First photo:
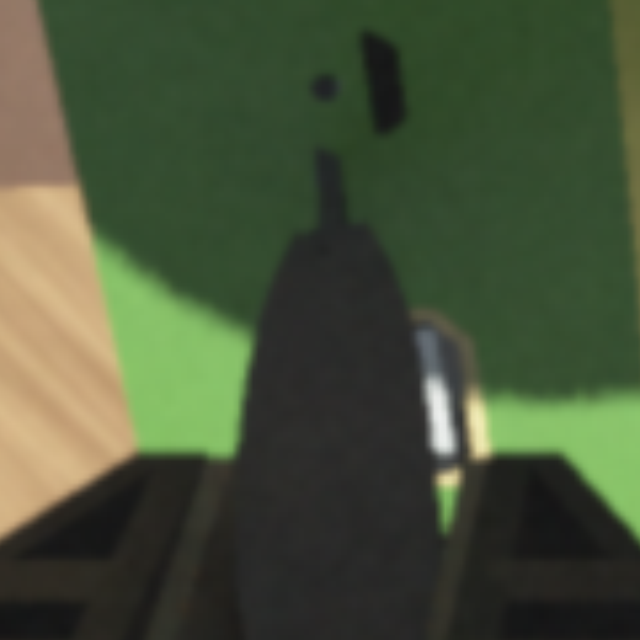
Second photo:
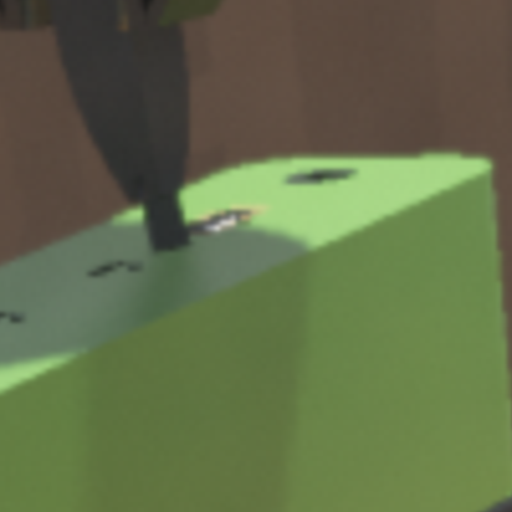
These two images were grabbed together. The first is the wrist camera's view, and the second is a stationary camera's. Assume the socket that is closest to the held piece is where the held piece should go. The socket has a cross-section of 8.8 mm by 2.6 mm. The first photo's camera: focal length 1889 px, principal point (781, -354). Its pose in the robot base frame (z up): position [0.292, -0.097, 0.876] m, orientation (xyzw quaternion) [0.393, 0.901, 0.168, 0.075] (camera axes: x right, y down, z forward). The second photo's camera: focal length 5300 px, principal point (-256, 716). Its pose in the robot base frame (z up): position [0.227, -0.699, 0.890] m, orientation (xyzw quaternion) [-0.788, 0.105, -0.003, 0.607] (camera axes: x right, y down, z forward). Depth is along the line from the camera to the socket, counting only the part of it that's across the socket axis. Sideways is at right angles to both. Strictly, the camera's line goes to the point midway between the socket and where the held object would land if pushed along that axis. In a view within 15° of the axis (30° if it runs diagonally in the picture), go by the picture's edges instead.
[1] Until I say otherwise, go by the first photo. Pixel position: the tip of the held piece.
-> (332, 184)
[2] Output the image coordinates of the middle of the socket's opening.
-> (384, 83)
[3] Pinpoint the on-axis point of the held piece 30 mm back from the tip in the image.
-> (346, 559)
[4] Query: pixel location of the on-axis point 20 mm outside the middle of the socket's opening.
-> (317, 278)
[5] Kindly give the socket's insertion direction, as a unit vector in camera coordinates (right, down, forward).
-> [0.00, -0.36, 0.93]
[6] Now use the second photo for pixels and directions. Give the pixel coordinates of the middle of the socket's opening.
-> (106, 268)
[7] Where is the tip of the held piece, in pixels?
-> (169, 250)
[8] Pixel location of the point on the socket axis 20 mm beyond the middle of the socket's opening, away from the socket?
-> (89, 108)
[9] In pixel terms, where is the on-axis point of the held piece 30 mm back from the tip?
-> (114, 14)
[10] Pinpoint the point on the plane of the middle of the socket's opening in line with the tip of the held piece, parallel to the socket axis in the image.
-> (169, 255)
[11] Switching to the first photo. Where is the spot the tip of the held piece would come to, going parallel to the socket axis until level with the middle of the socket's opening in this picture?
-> (334, 179)
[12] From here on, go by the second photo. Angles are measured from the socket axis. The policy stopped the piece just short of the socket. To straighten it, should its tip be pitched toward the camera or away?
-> Its tip should be pitched away from the camera.
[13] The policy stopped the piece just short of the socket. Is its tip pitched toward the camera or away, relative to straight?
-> Its tip is pitched toward the camera.
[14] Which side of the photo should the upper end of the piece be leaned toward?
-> The right.
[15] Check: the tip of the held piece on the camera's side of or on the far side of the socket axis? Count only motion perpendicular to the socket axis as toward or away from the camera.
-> Far side
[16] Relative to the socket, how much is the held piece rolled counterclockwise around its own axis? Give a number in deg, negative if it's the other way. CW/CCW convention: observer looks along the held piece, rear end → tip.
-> -3.0
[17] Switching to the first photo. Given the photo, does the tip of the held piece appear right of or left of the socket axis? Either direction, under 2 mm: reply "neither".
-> neither
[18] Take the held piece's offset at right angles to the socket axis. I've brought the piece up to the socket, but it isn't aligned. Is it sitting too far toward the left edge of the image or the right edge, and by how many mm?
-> The left edge, 1.1 mm
